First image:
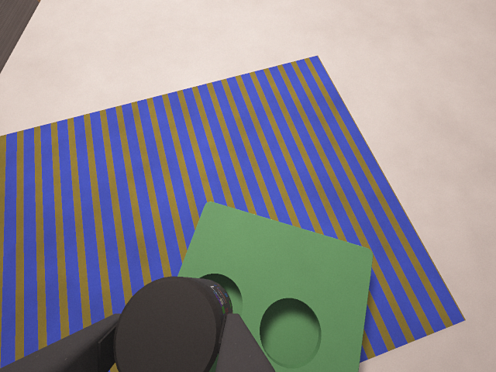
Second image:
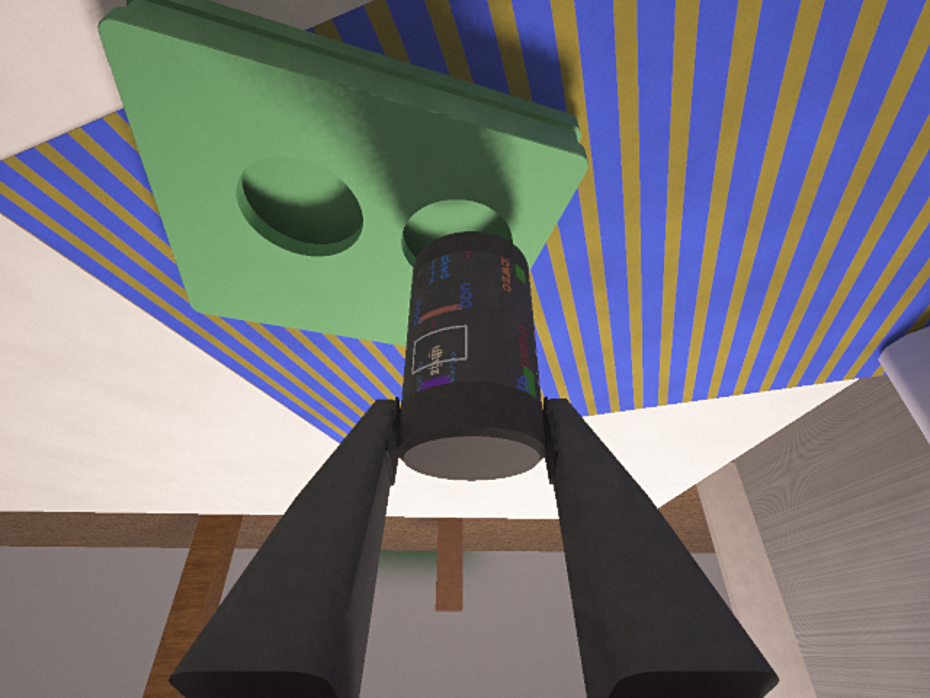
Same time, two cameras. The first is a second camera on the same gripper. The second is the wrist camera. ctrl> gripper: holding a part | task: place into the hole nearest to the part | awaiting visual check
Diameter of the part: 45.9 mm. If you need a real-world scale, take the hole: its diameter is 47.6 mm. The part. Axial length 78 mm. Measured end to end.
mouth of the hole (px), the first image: [213, 305]
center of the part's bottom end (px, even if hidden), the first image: [201, 312]
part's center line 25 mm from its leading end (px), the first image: [193, 317]
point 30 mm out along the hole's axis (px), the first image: [206, 310]
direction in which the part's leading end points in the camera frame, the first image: [0.00, 0.37, 0.93]
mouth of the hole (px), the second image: [457, 246]
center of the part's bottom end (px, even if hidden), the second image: [470, 271]
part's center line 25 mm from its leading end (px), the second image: [471, 322]
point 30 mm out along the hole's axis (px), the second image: [456, 300]
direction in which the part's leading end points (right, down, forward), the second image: [0.00, -0.85, 0.53]
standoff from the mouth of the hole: 17.7 mm
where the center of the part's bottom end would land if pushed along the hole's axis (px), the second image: [470, 240]
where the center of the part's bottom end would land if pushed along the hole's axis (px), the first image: [205, 309]
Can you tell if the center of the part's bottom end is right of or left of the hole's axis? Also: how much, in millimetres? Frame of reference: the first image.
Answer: 5.7 mm left
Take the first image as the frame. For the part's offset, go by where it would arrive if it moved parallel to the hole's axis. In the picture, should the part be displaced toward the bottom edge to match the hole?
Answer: No
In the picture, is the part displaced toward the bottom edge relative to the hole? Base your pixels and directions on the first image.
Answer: Yes
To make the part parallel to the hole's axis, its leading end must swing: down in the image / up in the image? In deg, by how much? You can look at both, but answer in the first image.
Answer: 2° up
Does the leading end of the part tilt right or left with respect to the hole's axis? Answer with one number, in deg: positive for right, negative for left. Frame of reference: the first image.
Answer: 0
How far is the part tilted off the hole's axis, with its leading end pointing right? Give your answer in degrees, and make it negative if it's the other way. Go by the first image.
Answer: 0
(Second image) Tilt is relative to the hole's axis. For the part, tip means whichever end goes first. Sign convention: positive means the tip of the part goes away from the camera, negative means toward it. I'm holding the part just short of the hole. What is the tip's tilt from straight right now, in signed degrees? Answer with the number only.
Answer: -2
